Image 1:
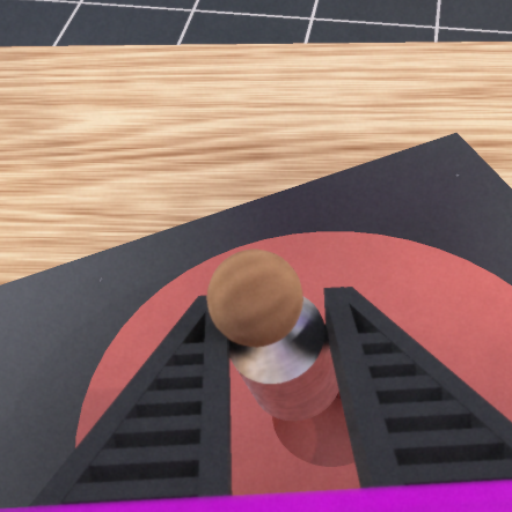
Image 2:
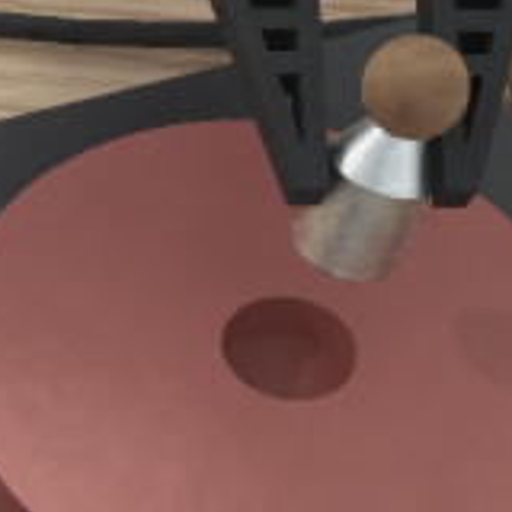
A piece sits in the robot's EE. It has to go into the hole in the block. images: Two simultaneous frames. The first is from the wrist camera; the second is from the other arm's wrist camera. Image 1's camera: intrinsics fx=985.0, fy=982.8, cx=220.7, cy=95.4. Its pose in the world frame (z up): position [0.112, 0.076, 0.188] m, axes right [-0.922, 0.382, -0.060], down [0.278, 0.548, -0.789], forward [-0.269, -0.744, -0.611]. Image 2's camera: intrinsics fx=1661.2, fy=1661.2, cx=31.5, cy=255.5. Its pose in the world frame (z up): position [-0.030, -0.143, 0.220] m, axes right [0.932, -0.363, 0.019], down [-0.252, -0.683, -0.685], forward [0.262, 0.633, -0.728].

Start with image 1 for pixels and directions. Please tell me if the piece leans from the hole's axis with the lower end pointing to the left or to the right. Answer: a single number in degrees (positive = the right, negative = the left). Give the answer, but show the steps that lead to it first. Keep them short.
Lower end at (296, 376)
30 mm back along its center line: (249, 286)
If it were straight, that would be at (294, 247)
The difference has a component of 44.2 px to the left
At about 7.08 px/mm, that's 44.2 / 7.08 = 6.2 mm
Its rear end leans asin(6.2 / 30) = 12° that way, so its lower end points to the right
So: 12
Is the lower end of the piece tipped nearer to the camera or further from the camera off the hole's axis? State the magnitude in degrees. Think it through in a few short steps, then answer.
Lower end at (296, 376)
30 mm back along its center line: (249, 286)
If it were straight, that would be at (294, 247)
The difference has a component of 32.8 px nearer to the camera
At about 5.31 px/mm, that's 32.8 / 5.31 = 6.2 mm
Its rear end leans asin(6.2 / 30) = 12° that way, so its lower end points further from the camera
So: Further, 12 degrees
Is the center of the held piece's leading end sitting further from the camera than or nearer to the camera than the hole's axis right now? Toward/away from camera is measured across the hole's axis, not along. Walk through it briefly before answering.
Image 1: lower end at (296, 376), hole at (328, 415)
Image 2: lower end at (342, 251), hole at (289, 347)
Let g be the gap along the axis, d the offset away from image 1's camera, and s the offset to the right in image 1
s ≈ -5.2 mm
In image 1 it looks 5.8 mm out along the axis: 0.56 g + 0.83 d + 0.02 s = 5.8
In image 2 it looks 14.5 mm out along the axis: 0.66 g - 0.74 d - 0.12 s = 14.5
Solving: g = 16.5 mm, d = -4.0 mm
So: Nearer
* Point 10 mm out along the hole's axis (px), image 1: (328, 380)
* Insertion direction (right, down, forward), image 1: [0.06, 0.79, 0.61]
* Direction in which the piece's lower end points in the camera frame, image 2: [-0.24, 0.79, 0.57]
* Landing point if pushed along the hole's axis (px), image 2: (324, 329)
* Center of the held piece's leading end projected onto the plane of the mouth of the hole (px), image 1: (298, 435)
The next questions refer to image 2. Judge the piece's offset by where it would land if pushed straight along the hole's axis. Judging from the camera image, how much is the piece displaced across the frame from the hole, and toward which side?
4.4 mm toward the right
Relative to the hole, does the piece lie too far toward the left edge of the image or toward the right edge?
It lies too far toward the right edge.
